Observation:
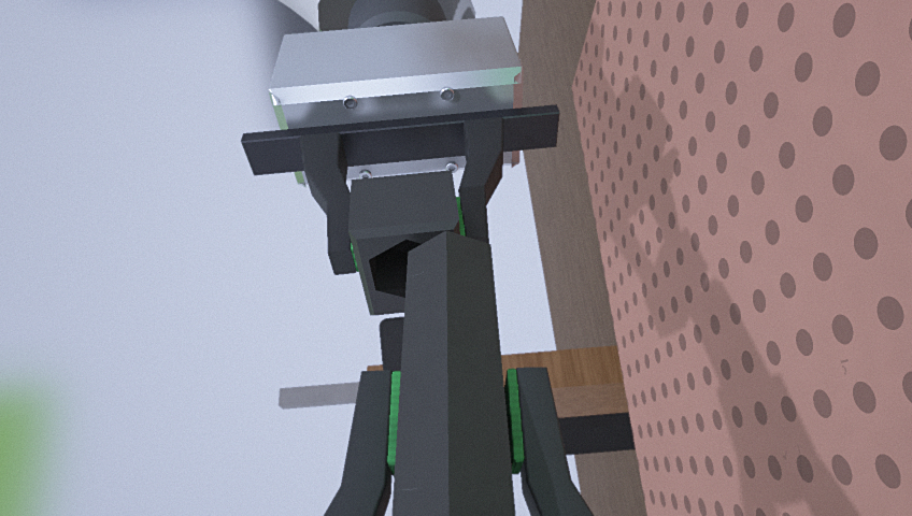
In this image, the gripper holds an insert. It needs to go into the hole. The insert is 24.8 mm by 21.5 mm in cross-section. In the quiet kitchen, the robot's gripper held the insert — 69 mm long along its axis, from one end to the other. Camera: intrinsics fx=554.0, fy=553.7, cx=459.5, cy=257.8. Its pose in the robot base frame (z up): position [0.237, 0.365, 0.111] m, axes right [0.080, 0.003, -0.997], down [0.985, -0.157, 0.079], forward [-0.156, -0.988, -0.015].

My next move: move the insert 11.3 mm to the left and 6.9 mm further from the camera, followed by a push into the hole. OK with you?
Not yet. Tilt the insert's tail end 4° to the right, pivoting on its tip. Roll it 4° clockwise, as seen from its tail end. Then make that move, and guide it straight in.

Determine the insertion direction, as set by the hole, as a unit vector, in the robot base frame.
[-0.82, -0.58, 0.03]

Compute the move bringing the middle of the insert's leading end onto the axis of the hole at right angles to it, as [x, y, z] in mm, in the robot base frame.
[4.2, -5.3, 11.4]

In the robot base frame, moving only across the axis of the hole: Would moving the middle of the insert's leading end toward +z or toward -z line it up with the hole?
+z

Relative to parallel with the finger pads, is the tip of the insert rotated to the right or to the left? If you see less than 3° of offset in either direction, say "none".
none

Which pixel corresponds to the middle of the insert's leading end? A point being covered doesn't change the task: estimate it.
(452, 264)

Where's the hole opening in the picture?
(411, 271)

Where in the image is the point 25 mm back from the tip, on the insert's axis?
(453, 341)

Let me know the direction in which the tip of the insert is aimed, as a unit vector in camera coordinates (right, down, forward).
[-0.02, -0.71, 0.71]

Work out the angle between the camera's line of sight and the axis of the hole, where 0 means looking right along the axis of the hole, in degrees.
47°

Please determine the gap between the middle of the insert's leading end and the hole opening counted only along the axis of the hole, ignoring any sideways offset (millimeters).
5.4 mm

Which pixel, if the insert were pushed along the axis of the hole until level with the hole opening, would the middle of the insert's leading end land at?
(450, 250)

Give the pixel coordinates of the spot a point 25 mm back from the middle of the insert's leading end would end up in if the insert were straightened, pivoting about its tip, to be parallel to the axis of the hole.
(461, 341)

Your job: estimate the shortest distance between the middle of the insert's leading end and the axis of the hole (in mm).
13.2 mm
